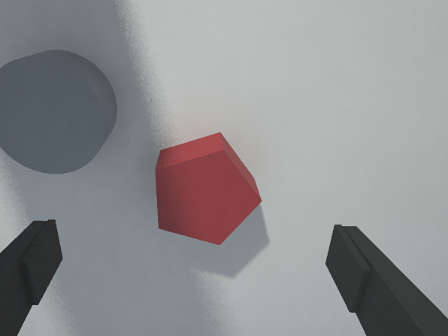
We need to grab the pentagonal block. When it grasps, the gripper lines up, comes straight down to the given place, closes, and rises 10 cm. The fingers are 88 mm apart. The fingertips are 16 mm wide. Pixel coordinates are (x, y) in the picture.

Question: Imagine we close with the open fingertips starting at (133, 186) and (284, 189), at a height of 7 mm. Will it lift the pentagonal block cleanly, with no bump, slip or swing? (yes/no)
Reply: yes
